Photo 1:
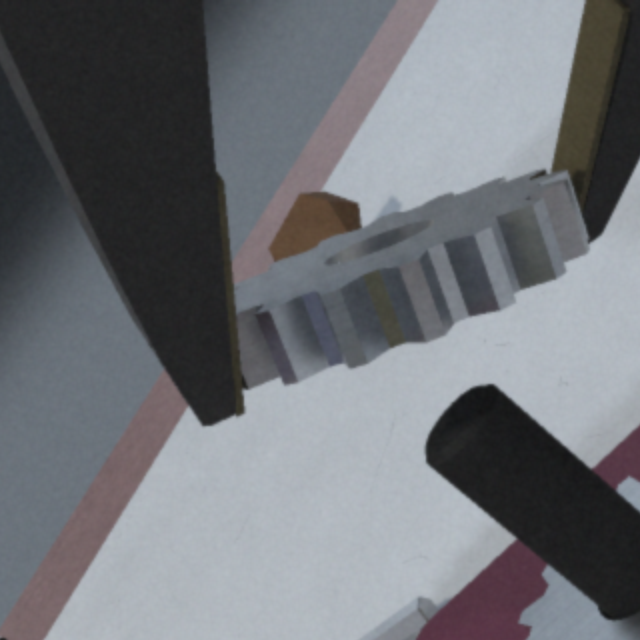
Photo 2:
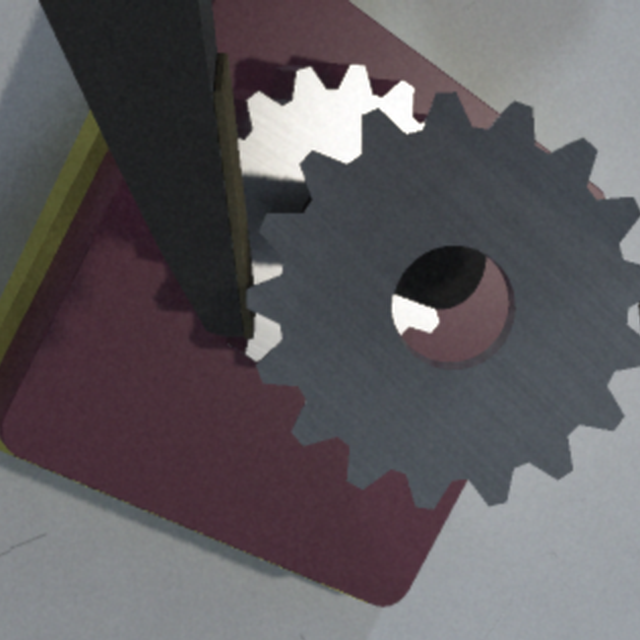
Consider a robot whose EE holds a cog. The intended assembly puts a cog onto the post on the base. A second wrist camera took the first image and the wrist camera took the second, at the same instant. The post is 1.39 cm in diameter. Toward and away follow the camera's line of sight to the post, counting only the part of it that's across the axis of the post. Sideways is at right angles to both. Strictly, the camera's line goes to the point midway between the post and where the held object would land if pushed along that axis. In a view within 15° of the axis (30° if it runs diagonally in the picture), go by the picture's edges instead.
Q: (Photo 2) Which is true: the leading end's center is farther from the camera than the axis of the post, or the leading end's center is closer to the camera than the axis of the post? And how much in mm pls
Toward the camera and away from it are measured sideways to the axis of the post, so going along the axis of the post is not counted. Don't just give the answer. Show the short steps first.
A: Photo 2: leading end at [450, 303], post at [449, 262]
Photo 1: leading end at [403, 307], post at [454, 419]
Let g be the gap along the axis, d the offset away from photo 2's camera, and s the offset downward in photo 2
s ≈ 5.1 mm
In photo 2 it looks 1.7 mm out along the axis: 0.52 g + 0.85 d - 0.02 s = 1.7
In photo 1 it looks 14.9 mm out along the axis: 0.95 g + 0.02 d + 0.31 s = 14.9
Solving: g = 14.2 mm, d = -6.5 mm
So: Closer, 6.5 mm
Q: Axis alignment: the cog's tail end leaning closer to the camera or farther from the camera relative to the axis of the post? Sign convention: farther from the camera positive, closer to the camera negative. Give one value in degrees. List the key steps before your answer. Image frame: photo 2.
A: If it were straight, the cog would be seen about 32° from end-on
It's seen about 5° from end-on
Its tail end leans 32 - 5 = 27° closer to the camera, so its leading end points farther from the camera
So: -27
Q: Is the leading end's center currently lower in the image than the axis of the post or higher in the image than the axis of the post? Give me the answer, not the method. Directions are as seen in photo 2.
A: Lower
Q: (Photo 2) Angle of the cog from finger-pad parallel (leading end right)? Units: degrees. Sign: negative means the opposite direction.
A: 0
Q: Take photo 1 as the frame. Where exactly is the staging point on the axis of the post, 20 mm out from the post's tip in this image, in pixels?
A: [342, 323]
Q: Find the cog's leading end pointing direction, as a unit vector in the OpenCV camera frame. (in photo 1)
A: [0.35, 0.88, 0.31]
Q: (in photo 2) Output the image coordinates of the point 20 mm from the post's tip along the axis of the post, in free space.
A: [526, 286]
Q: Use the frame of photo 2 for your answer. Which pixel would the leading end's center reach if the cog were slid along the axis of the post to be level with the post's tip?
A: [400, 285]
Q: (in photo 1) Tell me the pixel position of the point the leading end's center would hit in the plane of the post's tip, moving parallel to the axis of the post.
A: [478, 373]
